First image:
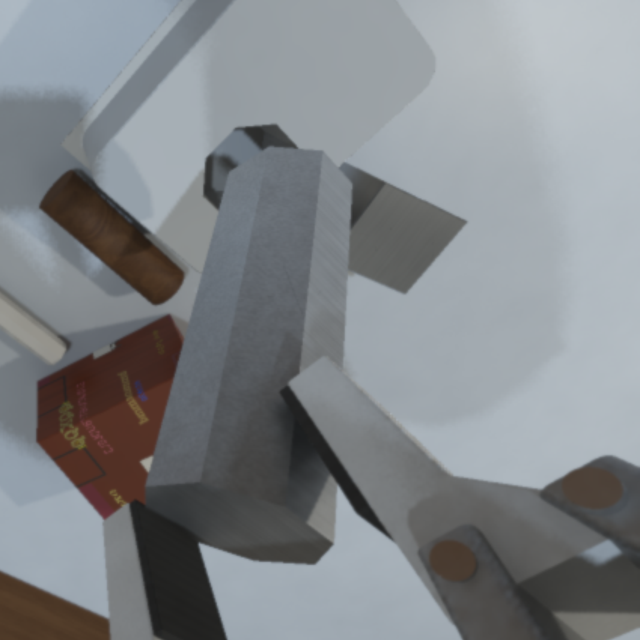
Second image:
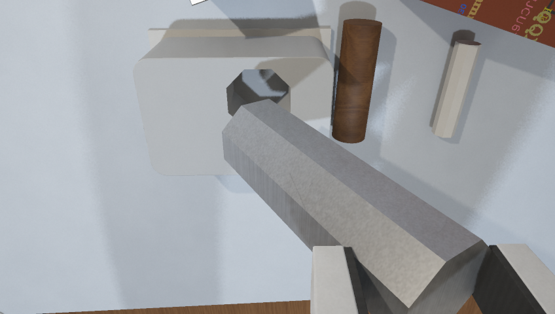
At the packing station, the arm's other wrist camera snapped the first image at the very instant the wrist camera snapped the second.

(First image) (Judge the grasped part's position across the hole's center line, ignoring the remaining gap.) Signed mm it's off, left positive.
2.7 mm
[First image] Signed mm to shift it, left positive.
-2.7 mm
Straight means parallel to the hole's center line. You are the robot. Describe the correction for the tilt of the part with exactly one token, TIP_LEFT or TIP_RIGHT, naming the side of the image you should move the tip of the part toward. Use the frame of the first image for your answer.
TIP_LEFT
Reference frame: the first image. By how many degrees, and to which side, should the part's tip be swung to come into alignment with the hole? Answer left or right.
21 degrees, left
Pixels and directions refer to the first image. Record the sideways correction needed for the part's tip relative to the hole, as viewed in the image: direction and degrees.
Left, 21°
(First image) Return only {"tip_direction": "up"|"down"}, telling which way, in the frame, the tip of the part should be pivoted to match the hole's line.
{"tip_direction": "down"}
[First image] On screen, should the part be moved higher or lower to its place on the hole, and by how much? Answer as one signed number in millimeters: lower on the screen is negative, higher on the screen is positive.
-2.4 mm
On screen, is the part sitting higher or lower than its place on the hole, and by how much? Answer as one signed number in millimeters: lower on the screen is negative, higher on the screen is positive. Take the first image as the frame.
+2.4 mm
